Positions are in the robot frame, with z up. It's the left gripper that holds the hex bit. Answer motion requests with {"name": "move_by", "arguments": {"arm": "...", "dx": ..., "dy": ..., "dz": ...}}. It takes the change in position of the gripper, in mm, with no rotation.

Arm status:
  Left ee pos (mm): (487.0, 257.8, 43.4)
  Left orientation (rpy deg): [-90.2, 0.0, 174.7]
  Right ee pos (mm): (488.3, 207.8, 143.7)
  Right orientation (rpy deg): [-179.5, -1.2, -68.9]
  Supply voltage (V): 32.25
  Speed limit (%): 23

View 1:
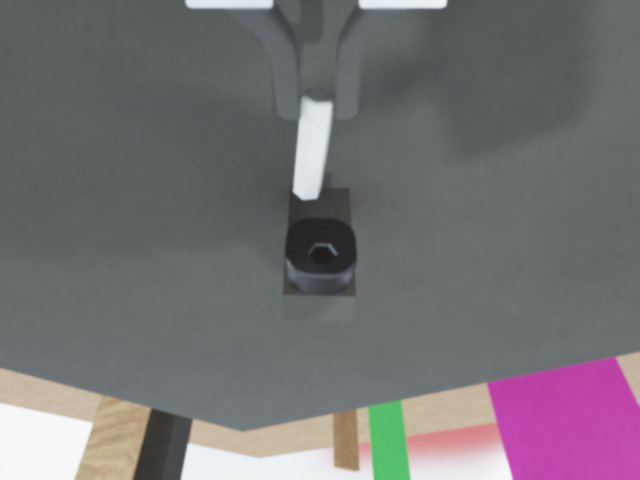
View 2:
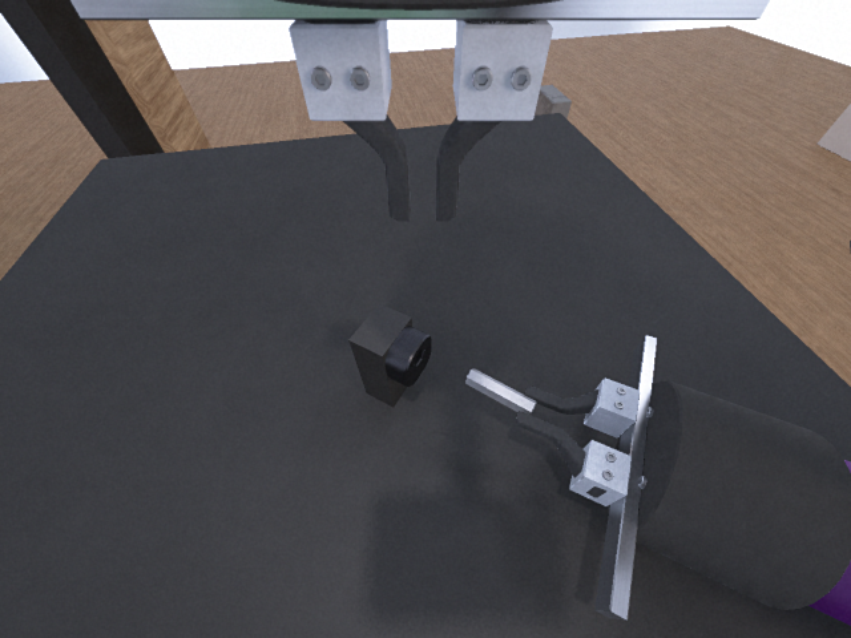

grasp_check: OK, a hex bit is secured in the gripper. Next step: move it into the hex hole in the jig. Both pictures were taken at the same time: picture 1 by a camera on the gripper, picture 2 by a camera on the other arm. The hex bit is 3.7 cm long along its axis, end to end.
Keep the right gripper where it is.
{"name": "move_by", "arguments": {"arm": "right", "dx": 0.0, "dy": 0.0, "dz": 0.0}}
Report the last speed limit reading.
23%
